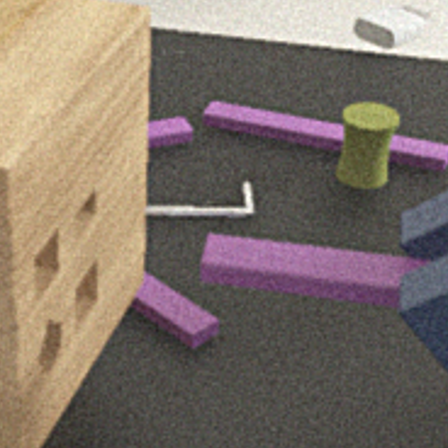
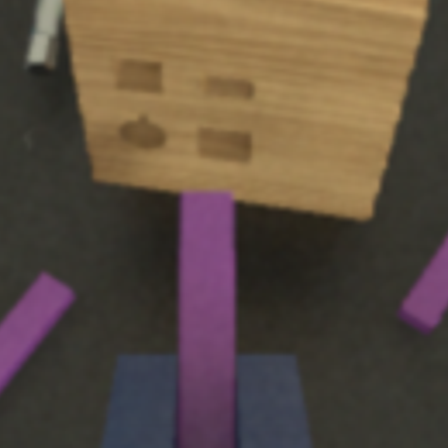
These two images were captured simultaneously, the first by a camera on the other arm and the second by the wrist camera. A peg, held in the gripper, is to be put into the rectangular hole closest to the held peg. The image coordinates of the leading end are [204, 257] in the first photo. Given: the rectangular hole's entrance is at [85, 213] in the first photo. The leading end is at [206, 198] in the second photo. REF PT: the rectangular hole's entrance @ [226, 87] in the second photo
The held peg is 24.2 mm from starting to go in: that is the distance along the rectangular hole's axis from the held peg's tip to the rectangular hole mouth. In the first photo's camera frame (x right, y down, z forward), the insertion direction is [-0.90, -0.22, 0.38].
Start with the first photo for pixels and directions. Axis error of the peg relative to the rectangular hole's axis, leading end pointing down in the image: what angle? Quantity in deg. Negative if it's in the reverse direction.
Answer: 6
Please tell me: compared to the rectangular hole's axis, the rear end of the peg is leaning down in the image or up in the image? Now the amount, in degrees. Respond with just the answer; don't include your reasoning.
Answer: up, 6°
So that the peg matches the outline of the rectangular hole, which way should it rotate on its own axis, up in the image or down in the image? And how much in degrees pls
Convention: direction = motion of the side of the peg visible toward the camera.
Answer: 0°
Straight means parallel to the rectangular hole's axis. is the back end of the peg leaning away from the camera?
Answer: yes
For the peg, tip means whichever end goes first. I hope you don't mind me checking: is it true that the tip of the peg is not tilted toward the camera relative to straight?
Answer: No
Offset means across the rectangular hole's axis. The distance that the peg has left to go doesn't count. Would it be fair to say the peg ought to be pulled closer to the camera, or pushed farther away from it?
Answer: pulled
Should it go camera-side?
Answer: Yes.
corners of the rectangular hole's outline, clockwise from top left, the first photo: [96, 186], [96, 212], [74, 241], [74, 215]
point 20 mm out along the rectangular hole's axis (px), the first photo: [183, 236]
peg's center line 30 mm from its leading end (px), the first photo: [370, 278]
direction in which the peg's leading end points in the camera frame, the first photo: [-0.96, -0.12, 0.26]
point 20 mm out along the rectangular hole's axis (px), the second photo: [209, 168]
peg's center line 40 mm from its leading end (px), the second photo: [206, 396]
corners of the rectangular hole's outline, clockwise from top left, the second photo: [198, 73], [254, 81], [253, 100], [198, 92]
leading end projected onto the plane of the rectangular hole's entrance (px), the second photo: [226, 99]
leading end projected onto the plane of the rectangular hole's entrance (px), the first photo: [86, 229]
